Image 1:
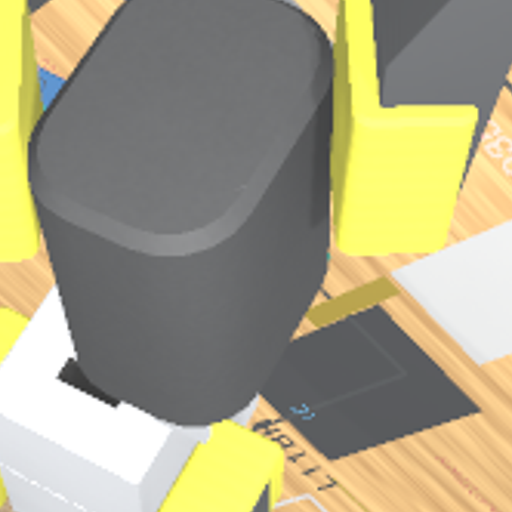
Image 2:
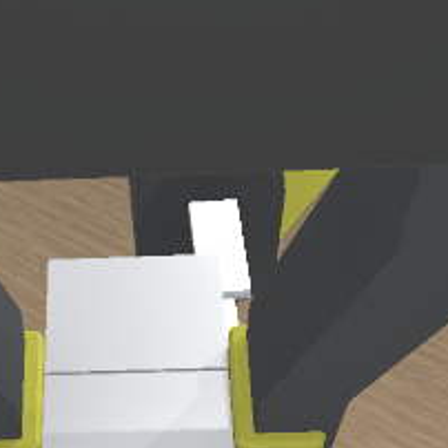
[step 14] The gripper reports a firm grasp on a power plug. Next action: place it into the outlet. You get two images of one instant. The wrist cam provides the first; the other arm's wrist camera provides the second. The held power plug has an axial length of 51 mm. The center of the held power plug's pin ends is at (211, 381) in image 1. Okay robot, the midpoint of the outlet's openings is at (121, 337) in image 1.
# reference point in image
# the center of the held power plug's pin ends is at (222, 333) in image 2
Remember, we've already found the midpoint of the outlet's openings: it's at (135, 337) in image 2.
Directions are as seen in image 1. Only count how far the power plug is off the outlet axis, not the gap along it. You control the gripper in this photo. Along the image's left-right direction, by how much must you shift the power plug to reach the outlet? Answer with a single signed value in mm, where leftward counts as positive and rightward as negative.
+9.5 mm

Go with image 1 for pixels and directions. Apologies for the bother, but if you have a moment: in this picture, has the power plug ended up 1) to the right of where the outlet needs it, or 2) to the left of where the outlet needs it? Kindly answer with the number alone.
1

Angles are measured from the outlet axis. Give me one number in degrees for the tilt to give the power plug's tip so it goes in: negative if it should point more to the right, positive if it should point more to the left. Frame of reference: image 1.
+2.4°

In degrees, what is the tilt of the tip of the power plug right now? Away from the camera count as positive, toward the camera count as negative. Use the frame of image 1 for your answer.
-1.7°

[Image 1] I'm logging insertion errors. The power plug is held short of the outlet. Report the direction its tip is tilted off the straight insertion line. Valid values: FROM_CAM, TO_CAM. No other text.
TO_CAM

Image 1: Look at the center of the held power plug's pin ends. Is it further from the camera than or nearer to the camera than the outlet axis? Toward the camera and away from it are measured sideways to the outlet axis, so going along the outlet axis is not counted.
Nearer

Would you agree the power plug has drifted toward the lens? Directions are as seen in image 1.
Yes

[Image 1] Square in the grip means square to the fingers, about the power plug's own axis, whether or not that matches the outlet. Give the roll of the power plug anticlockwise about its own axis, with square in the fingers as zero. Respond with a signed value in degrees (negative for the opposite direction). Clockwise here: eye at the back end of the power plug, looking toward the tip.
-29.8

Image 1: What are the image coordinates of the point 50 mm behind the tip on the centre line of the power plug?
(180, 109)

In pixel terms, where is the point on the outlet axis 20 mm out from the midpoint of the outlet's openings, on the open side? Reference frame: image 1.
(110, 248)

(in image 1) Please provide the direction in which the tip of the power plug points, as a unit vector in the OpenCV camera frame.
[0.09, 0.46, 0.88]

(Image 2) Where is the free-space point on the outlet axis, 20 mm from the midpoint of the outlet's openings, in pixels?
(133, 231)

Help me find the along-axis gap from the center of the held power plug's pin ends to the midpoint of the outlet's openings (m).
0.0003 m

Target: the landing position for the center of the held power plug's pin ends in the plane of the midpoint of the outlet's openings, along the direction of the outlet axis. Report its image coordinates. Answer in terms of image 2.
(223, 334)

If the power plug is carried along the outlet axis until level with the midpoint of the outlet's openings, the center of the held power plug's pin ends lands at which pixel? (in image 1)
(211, 382)
